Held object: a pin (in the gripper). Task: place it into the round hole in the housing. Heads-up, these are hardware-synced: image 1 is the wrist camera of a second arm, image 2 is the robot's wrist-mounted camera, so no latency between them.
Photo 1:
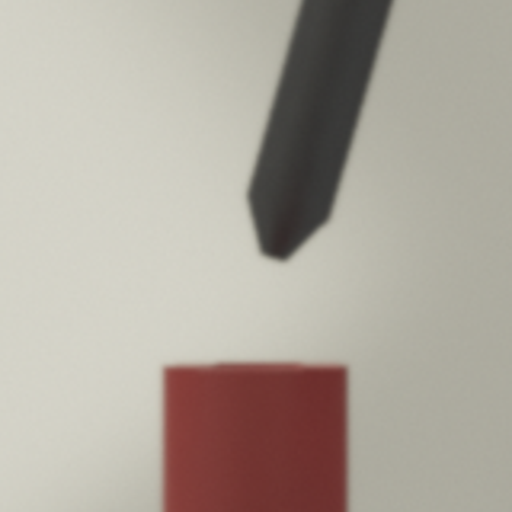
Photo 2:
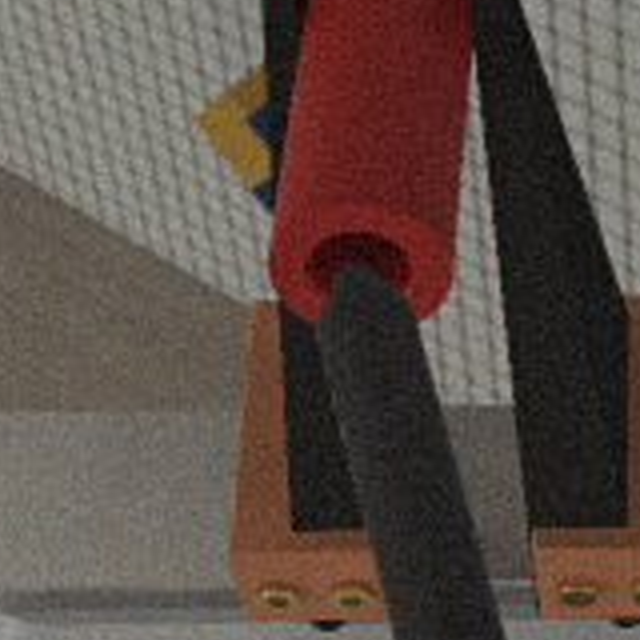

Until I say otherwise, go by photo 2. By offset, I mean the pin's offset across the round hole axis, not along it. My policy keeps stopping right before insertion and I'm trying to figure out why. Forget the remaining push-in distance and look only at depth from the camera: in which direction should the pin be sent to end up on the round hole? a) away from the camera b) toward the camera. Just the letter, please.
a
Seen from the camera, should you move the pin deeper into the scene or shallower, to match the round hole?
Deeper
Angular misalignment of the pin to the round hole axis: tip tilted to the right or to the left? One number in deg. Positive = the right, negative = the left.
-17.6
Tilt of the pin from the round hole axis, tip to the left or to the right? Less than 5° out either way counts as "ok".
Left
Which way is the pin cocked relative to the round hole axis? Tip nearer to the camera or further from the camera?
Nearer
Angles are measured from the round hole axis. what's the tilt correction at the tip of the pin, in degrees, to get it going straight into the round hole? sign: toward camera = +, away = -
-6.3°
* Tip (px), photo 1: [273, 257]
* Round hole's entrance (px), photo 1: [255, 365]
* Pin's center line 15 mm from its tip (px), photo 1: [323, 84]
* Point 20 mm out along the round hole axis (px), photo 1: [255, 113]
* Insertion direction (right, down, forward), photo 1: [0.00, 1.00, -0.03]
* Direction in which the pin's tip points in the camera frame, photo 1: [-0.28, 0.95, 0.13]
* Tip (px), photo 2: [352, 274]
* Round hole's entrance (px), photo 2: [360, 271]
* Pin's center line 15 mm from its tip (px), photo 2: [396, 437]
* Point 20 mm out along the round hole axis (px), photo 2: [336, 463]
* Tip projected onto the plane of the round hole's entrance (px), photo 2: [362, 195]
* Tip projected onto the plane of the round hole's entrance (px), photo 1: [273, 361]
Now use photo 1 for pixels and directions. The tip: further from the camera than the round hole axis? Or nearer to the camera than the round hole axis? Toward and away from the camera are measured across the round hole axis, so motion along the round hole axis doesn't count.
Further
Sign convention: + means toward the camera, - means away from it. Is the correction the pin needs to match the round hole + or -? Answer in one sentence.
The correction is +.
